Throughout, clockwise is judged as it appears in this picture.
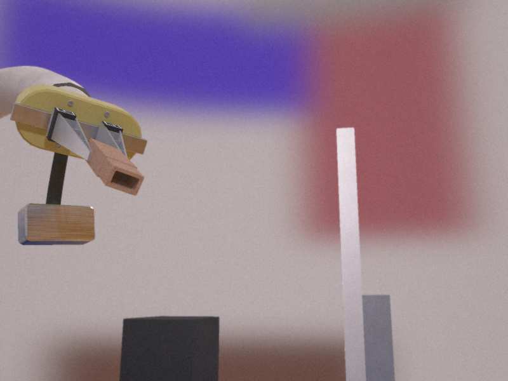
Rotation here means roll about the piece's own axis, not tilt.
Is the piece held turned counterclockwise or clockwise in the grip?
Clockwise
